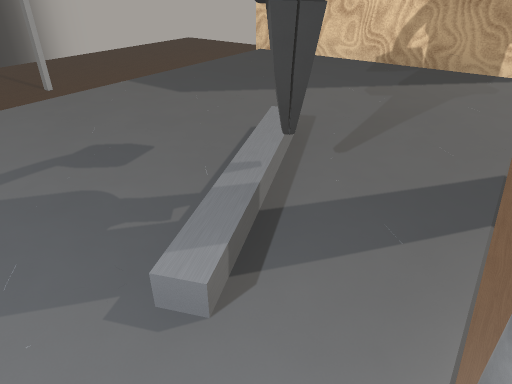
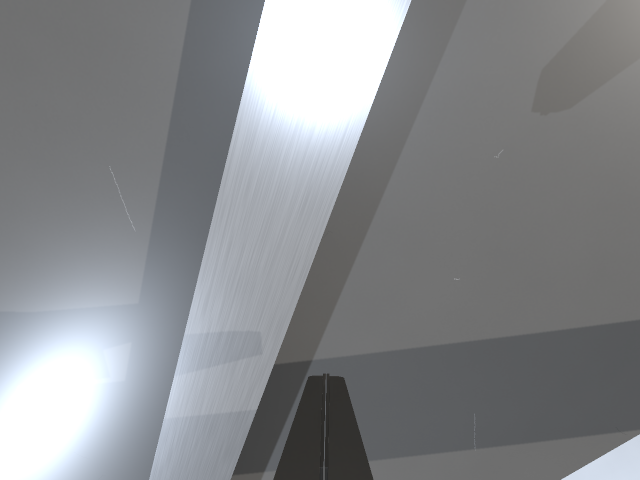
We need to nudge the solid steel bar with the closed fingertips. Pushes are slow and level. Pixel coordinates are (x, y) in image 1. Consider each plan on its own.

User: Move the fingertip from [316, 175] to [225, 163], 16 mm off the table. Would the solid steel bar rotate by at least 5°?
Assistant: Yes.

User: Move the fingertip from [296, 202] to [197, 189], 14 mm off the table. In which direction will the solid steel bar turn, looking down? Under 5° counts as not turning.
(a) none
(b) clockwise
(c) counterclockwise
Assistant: b

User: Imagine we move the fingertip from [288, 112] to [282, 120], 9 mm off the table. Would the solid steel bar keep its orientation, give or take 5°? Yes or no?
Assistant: Yes

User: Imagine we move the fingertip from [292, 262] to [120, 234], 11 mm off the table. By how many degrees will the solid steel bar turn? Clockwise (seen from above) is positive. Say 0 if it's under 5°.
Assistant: 25

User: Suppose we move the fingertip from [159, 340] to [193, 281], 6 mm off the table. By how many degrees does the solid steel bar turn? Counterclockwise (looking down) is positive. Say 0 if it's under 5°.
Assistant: 0

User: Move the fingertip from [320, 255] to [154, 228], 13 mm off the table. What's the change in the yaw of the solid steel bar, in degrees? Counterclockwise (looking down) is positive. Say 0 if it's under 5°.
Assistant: -20
